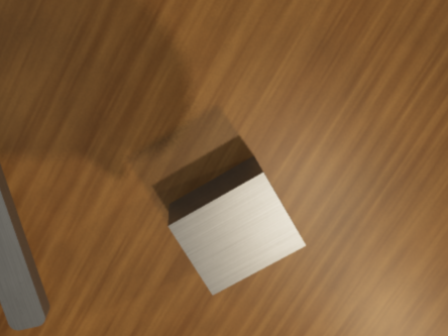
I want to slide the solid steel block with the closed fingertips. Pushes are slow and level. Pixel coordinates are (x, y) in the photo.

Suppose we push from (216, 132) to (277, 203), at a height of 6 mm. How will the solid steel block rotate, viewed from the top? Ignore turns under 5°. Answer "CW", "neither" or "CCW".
CW
